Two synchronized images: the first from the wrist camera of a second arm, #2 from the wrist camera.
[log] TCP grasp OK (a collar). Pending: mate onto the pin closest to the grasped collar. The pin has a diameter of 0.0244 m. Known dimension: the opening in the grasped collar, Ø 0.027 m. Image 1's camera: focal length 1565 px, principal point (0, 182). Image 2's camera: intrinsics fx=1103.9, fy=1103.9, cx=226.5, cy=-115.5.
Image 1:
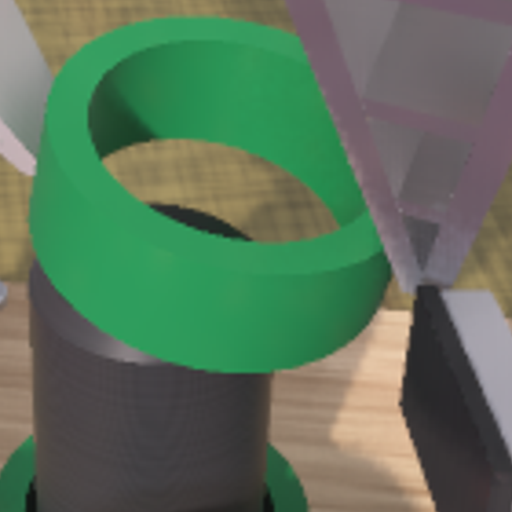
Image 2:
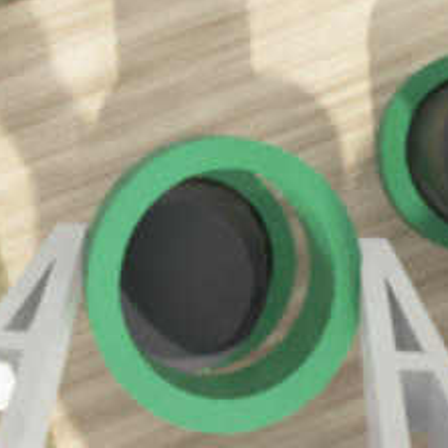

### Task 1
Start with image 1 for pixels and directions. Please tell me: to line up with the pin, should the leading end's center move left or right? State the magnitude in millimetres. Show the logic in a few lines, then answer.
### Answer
Leading end at (207, 234), pin at (153, 264)
Gap along the axis ≈ 3.8 mm
Pushed straight on, it lands at (206, 266)
Its miss has a component of 52.7 px right
Scale that way ≈ 10.45 px/mm
Offset = 52.7 / 10.45 = 5.0 mm
=> 5.0 mm left

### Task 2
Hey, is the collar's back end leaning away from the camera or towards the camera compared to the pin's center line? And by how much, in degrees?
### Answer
8° towards

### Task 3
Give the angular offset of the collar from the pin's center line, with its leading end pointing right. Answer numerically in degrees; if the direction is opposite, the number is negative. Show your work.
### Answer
Leading end at (207, 234)
10 mm back along its center line: (230, 157)
If it were straight, that would be at (211, 146)
The difference has a component of 18.8 px right
At about 11.12 px/mm, that's 18.8 / 11.12 = 1.7 mm
Its back end leans asin(1.7 / 10) = 10° that way, so its leading end points left
=> -10
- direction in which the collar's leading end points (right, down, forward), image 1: [-0.11, 0.72, 0.68]
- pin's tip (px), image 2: (178, 279)
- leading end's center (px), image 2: (211, 266)
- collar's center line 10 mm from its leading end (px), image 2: (224, 278)
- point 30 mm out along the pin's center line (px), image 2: (159, 306)
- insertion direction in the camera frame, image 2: [0.03, 0.25, 0.97]
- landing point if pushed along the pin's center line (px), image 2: (212, 264)

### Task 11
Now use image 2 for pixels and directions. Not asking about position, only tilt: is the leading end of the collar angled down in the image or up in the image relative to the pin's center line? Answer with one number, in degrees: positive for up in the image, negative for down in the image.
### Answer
3

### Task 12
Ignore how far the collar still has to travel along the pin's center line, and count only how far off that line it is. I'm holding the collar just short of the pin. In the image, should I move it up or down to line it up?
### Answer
down

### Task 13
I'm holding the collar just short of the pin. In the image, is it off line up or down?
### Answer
up
